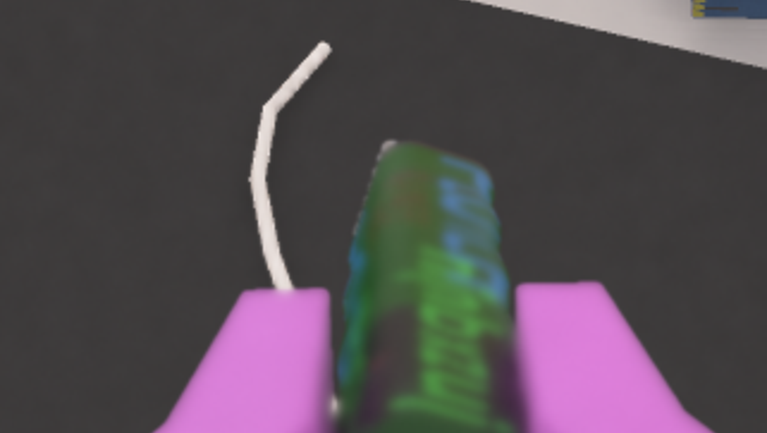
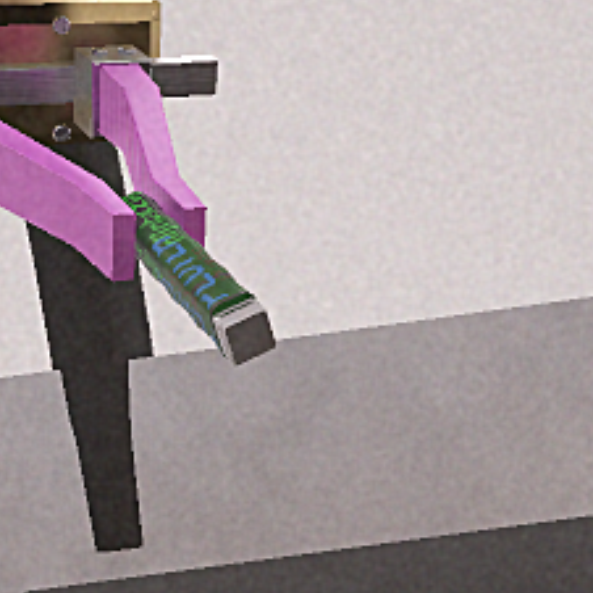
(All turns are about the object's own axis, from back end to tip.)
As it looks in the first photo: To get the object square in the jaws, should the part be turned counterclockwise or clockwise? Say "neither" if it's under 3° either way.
counterclockwise
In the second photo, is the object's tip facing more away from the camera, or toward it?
toward
